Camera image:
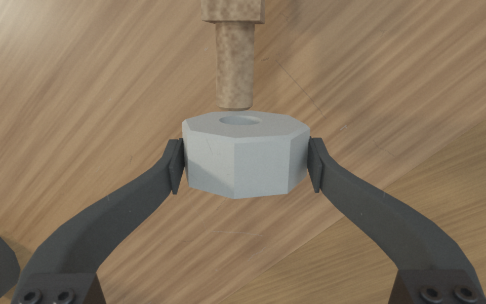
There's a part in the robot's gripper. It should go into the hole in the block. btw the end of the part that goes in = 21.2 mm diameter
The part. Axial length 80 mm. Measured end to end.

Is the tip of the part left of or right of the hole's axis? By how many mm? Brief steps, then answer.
Tip at (234, 108), hole at (240, 120)
Gap along the axis ≈ 0.2 mm
Pushed straight in, it lands at (234, 108)
Its miss has a component of 6.3 px left
Scale that way ≈ 1.85 px/mm
Offset = 6.3 / 1.85 = 3.4 mm
Final answer: Left, 3.4 mm

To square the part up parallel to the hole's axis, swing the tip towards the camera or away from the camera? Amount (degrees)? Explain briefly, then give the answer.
If it were straight, the part would be seen about 79° from end-on
It's seen about 79° from end-on
Its tail end leans 79 - 79 = 0°
Final answer: 0°
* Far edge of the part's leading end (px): (234, 105)
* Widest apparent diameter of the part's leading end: 29 px
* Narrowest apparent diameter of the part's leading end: 5 px
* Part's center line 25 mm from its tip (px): (234, 64)
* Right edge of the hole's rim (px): (262, 120)
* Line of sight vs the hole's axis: 77°
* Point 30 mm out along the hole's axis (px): (241, 57)
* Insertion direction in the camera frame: [-0.01, 0.95, 0.31]
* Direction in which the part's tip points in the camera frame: [-0.01, 0.95, 0.31]
